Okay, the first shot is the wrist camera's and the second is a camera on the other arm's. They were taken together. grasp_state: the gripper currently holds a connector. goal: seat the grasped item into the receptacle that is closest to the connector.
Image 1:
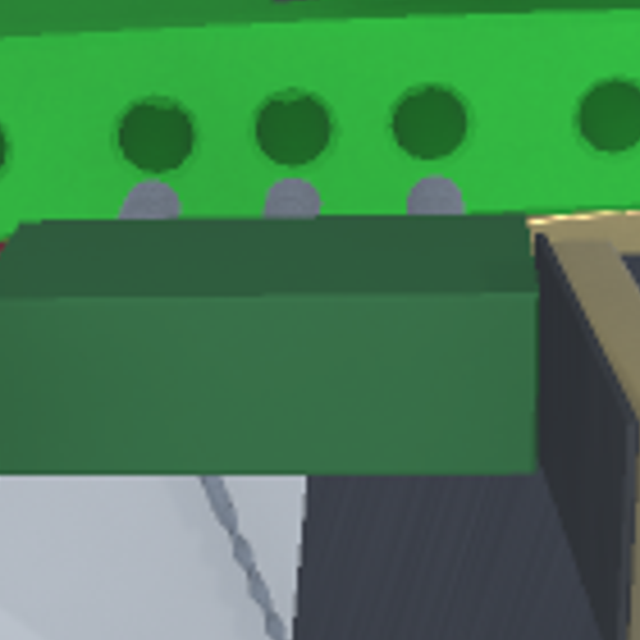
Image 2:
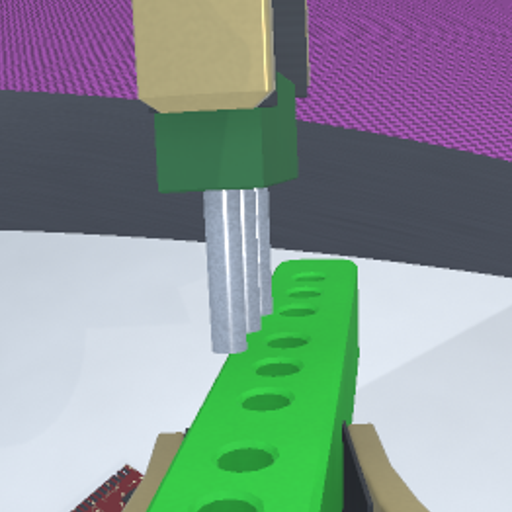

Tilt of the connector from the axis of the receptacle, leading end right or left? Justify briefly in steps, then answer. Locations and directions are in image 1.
Leading end at (293, 203)
30 mm back along its center line: (265, 343)
If it were straight, that would be at (309, 344)
The difference has a component of 43.2 px left
At about 14.38 px/mm, that's 43.2 / 14.38 = 3.0 mm
Its back end leans asin(3.0 / 30) = 6° that way, so its leading end points right
So: right

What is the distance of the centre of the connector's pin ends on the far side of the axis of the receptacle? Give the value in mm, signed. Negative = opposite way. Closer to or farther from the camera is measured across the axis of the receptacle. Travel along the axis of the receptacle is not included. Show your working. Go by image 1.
Image 1: leading end at (293, 203), receptacle at (293, 132)
Image 2: leading end at (245, 329), receptacle at (277, 366)
Let g be the gap along the axis, d the offset away from image 1's camera, and s the offset to the right in image 1
s ≈ -0.8 mm
In image 1 it looks 6.0 mm out along the axis: 0.29 g + 0.96 d + 0.01 s = 6.0
In image 2 it looks 5.8 mm out along the axis: 0.93 g + 0.03 d - 0.36 s = 5.8
Solving: g = 5.8 mm, d = 4.5 mm
So: 4.5

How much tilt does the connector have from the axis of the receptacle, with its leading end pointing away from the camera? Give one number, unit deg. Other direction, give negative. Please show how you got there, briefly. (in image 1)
Leading end at (293, 203)
30 mm back along its center line: (265, 343)
If it were straight, that would be at (309, 344)
The difference has a component of 5.3 px closer to the camera
At about 13.19 px/mm, that's 5.3 / 13.19 = 0.4 mm
Its back end leans asin(0.4 / 30) = 1° that way, so its leading end points farther from the camera
So: 1

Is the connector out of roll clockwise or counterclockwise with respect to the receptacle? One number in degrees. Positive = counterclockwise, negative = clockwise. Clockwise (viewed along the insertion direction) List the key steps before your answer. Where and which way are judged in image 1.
Across its leading end, its midline runs from (128, 206) to (460, 201)
Matched to the receptacle, that would run from (128, 206) to (460, 201)
So it's rolled about 0°
So: 0
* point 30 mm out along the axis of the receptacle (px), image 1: (309, 253)
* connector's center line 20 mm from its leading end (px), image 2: (239, 195)
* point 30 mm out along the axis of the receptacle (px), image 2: (265, 166)
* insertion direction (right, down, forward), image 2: [0.06, 0.89, 0.46]
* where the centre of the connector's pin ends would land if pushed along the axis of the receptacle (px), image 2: (247, 365)
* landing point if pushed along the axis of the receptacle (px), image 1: (290, 182)

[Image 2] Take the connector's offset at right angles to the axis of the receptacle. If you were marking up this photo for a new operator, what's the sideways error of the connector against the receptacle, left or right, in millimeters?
Left, 4.4 mm

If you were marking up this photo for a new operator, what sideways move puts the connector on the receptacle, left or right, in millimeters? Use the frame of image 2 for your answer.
Right, 4.4 mm
